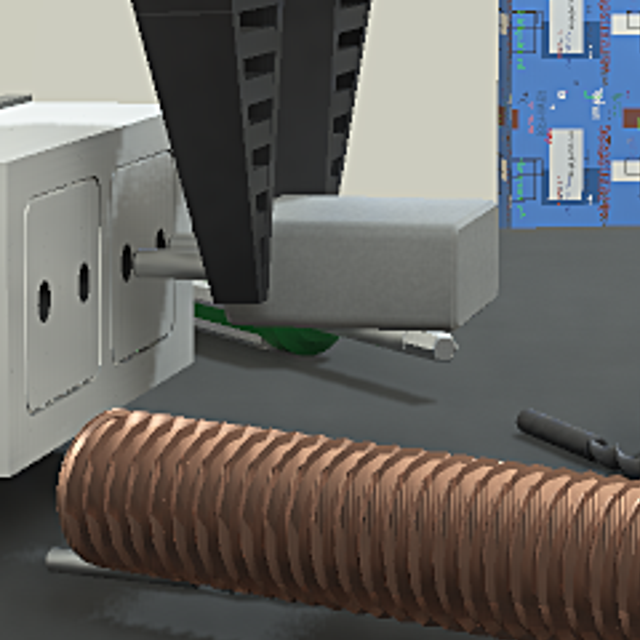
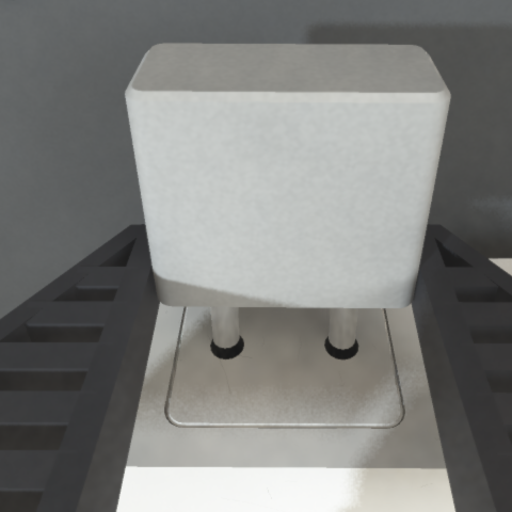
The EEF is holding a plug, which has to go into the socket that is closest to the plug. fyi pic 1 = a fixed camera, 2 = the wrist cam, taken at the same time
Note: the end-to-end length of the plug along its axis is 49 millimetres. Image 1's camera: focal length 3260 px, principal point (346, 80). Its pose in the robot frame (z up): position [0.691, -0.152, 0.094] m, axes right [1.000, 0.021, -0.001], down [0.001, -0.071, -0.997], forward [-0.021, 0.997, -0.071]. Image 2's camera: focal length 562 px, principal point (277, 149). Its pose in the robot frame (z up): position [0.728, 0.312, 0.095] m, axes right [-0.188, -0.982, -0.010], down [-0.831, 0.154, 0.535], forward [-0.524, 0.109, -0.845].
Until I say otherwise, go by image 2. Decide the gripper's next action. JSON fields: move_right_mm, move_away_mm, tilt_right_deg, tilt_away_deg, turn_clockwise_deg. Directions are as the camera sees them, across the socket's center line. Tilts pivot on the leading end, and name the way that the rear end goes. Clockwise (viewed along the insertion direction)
{"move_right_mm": 0.1, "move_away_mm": 0.0, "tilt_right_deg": -1, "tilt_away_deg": 0, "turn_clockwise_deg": 0}
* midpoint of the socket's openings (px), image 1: (143, 255)
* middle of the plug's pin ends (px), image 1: (153, 255)
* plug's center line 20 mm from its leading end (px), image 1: (284, 258)
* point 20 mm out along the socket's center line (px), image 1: (275, 258)
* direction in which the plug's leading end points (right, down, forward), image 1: [-0.98, -0.01, 0.21]
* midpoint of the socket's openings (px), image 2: (284, 345)
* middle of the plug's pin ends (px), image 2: (283, 339)
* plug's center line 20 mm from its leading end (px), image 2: (285, 248)
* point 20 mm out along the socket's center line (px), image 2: (284, 255)
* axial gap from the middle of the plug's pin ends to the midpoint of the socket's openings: 1 mm
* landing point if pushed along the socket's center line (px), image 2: (283, 345)
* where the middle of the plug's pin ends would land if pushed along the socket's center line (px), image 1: (143, 254)
